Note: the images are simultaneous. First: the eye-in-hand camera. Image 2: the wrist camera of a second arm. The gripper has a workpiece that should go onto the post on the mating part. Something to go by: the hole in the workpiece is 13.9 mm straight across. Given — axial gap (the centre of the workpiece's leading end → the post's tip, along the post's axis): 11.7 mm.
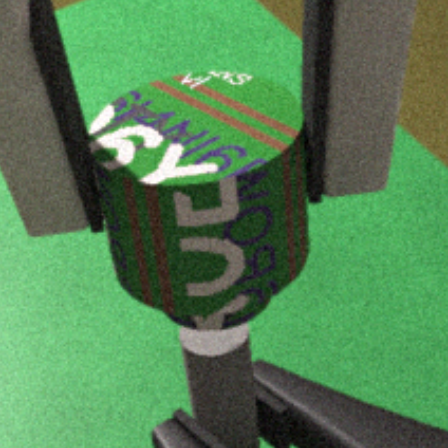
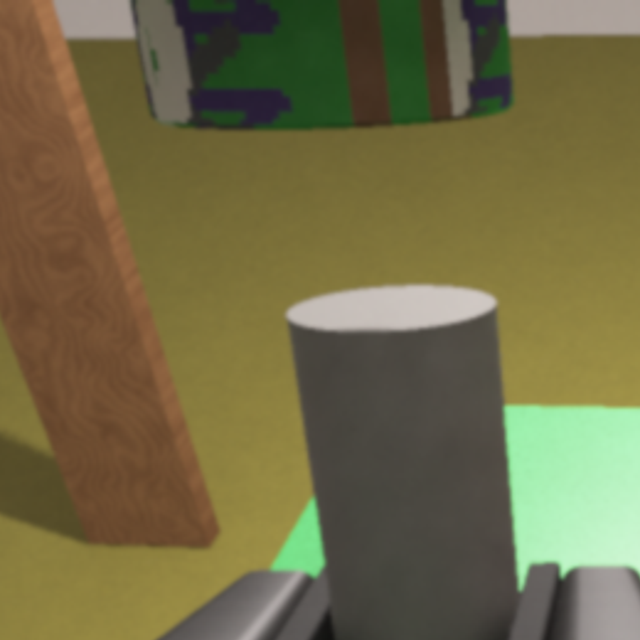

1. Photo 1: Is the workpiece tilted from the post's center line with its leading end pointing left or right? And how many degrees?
0°
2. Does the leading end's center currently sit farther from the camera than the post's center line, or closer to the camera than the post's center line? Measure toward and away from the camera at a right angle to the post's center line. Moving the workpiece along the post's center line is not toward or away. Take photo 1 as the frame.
Closer
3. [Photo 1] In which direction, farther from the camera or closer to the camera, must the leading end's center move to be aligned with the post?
Farther
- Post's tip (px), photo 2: (392, 307)
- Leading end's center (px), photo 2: (338, 113)
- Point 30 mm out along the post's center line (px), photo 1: (196, 194)
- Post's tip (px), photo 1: (213, 331)
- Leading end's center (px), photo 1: (215, 293)
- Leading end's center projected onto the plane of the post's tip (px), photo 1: (221, 343)
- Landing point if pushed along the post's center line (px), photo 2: (364, 319)
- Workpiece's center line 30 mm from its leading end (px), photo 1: (196, 139)
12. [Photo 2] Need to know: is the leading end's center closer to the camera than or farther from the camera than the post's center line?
Closer
